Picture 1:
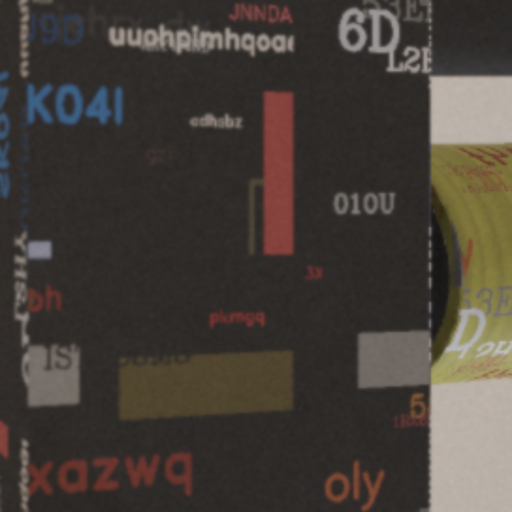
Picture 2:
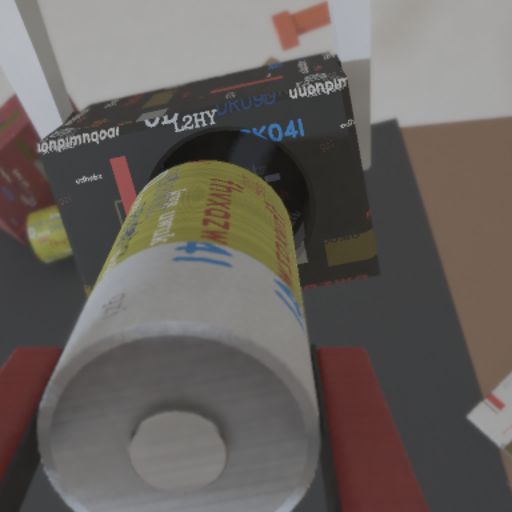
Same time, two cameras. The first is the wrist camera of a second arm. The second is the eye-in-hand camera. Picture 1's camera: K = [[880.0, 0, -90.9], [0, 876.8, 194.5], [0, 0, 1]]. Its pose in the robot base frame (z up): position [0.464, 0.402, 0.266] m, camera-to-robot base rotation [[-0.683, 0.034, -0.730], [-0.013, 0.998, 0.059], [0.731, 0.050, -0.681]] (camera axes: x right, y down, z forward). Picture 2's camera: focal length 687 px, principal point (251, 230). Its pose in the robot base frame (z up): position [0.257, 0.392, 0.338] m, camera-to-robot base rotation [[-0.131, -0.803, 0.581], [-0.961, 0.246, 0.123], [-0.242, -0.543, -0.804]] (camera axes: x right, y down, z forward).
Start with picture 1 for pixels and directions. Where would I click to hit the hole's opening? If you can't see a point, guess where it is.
(308, 236)

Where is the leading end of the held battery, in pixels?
(357, 265)

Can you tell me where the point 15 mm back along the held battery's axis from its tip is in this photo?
(447, 261)

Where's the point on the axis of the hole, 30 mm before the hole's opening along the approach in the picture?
(499, 234)

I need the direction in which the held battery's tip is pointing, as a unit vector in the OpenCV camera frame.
[-0.97, 0.02, -0.25]

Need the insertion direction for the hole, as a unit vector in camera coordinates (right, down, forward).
[-0.98, 0.00, -0.22]

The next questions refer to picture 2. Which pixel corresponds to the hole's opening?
(229, 211)

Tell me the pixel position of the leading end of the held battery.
(209, 240)

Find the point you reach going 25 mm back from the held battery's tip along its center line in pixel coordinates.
(200, 300)

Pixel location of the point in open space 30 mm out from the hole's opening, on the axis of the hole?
(219, 269)

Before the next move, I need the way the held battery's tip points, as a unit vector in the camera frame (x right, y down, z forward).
[0.00, -0.38, 0.93]

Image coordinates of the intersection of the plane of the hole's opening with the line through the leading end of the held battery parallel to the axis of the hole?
(213, 224)

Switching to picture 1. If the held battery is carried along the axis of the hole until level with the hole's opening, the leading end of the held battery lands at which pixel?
(298, 266)

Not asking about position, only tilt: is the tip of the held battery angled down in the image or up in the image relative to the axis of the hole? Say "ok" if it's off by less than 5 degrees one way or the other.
ok

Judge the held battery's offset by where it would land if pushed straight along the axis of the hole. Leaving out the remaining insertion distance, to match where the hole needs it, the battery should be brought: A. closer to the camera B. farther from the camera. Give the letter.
A

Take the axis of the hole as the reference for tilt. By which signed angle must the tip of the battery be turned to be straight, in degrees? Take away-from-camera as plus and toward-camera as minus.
+1.8°

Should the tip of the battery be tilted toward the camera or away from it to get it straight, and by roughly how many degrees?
Away from the camera, 1.8°

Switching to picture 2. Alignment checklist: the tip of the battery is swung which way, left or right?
left

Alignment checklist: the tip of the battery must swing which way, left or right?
right
